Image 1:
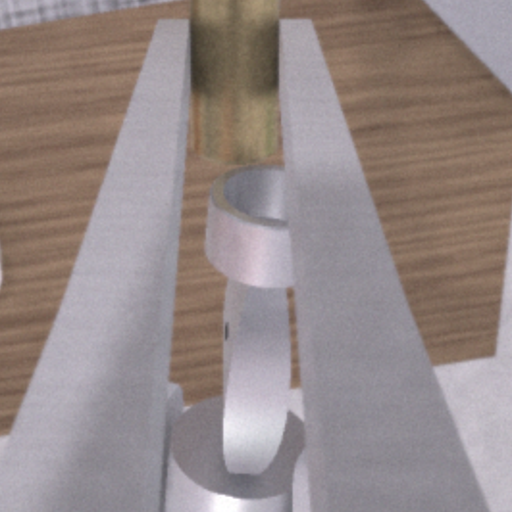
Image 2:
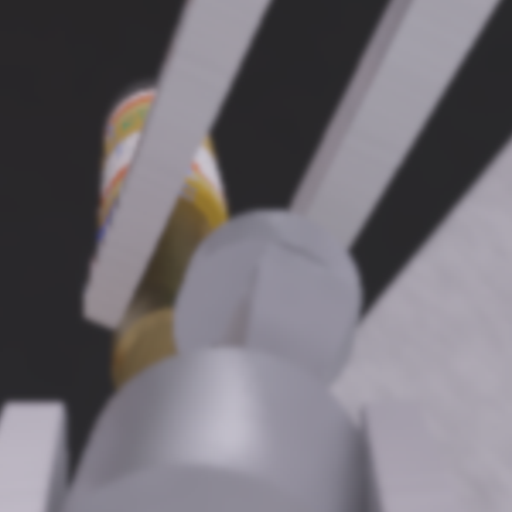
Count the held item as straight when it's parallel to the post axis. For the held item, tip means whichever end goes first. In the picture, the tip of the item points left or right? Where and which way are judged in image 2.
right

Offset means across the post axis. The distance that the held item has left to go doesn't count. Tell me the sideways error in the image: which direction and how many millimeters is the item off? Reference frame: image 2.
Right, 8.4 mm

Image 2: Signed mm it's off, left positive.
-8.4 mm

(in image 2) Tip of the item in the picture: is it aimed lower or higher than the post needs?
higher

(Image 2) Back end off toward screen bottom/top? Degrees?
Toward screen bottom, 6°

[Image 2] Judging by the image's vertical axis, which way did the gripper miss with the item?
Up

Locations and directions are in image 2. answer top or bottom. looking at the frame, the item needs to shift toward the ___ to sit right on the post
bottom

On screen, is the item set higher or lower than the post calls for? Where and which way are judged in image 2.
higher
